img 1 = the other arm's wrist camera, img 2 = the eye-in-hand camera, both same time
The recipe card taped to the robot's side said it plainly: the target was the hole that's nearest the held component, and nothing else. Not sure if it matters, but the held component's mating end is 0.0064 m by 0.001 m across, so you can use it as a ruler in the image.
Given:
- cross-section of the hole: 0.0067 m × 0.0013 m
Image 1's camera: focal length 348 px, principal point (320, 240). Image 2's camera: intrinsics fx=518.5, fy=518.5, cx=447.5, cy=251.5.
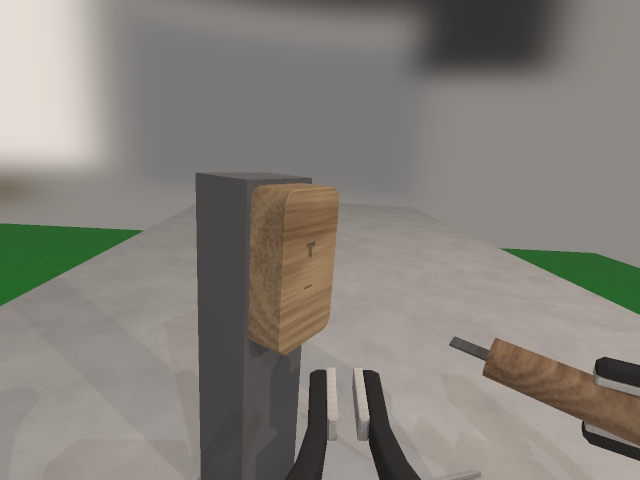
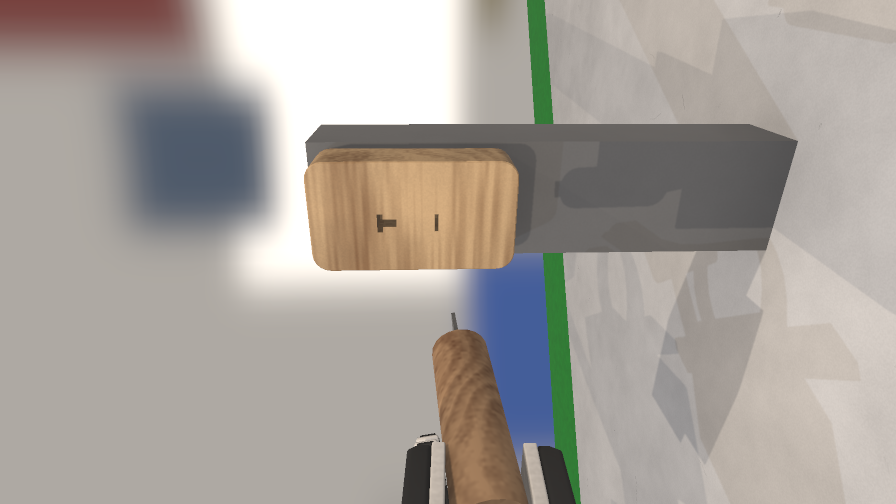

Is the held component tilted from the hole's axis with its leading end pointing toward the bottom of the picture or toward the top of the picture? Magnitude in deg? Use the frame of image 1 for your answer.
up, 4.4°
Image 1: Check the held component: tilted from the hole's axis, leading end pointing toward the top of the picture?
yes
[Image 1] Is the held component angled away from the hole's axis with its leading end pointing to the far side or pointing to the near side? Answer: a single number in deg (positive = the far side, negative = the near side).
+1.3
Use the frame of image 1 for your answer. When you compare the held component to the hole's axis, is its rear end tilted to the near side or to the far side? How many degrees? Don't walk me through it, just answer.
near side, 1.3°
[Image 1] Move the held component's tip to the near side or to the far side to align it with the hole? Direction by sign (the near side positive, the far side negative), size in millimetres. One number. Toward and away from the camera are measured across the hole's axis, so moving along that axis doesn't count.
+1
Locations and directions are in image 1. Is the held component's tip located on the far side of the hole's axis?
yes
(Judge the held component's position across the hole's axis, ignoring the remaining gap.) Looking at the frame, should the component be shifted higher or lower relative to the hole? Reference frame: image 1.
Higher
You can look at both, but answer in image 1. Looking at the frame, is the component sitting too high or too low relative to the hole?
Too low
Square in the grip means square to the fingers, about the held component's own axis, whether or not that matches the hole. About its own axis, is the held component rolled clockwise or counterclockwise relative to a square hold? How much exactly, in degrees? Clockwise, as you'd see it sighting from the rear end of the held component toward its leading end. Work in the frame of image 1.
counterclockwise, 4.5°
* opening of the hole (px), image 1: (308, 287)
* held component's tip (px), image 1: (451, 340)
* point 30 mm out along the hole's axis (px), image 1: (362, 304)
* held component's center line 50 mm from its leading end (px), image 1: (614, 408)
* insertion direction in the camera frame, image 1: [-0.83, -0.19, 0.53]
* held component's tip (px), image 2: (453, 322)
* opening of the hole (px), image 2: (436, 222)
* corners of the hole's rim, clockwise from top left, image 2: (435, 214), (438, 214), (438, 231), (435, 231)
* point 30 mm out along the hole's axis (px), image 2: (439, 256)
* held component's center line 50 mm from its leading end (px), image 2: (485, 489)
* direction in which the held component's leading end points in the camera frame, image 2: [-0.10, -0.47, 0.88]
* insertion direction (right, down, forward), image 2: [-0.04, -0.42, 0.91]
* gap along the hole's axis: 69 mm
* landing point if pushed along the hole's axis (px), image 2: (443, 223)
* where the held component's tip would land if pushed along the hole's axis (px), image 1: (307, 292)
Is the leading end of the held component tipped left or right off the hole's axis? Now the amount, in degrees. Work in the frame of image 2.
left, 3.1°
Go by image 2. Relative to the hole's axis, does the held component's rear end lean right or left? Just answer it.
right
